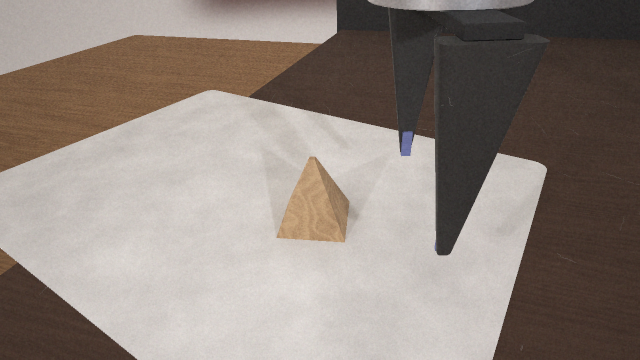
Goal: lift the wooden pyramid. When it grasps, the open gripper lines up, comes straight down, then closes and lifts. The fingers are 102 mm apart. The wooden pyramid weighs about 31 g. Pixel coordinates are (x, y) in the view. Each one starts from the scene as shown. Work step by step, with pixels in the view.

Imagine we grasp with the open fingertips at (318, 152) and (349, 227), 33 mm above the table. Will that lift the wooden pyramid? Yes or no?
Way in: clear.
The fingers overlap it by 9 mm from their tips.
They meet a corner or a slope.
That's too steep for friction to hold.
Answer: No

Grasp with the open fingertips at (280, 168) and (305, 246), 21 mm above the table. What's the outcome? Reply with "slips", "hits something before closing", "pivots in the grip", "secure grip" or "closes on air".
Way in: clear.
The fingers overlap it by 13 mm from their tips.
They meet a corner or a slope.
That's too steep for friction to hold.
Answer: slips

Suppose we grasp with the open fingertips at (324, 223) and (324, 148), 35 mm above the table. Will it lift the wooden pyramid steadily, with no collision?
Way in: clear.
The fingers overlap it by 15 mm from their tips.
Width at the pads: 21 mm
Once gripped, the pads press on it about 25° from head-on.
Weight: about 31 g
Center of mass: (314, 203), 8 mm horizontally from the middle of where it's gripped
The pads can hold that.
Answer: Yes
